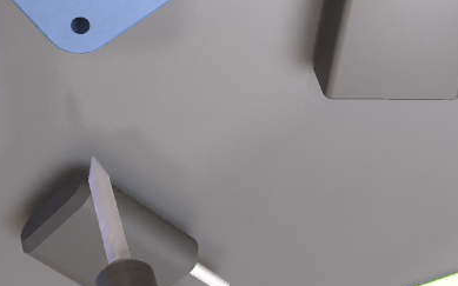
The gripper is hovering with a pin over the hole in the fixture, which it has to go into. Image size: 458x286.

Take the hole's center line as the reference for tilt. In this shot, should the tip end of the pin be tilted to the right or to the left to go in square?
It should be tilted to the right.
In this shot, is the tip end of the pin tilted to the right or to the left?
It's tilted to the left.
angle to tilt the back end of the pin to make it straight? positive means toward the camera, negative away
+6°
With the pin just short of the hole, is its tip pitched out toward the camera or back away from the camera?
Out toward the camera
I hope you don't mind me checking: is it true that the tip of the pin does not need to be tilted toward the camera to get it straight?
Yes
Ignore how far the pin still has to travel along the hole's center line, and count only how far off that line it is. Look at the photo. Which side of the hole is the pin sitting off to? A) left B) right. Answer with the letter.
B
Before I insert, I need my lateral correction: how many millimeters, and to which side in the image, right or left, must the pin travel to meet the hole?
3 mm, left
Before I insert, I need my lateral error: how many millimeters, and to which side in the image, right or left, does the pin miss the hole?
3 mm, right
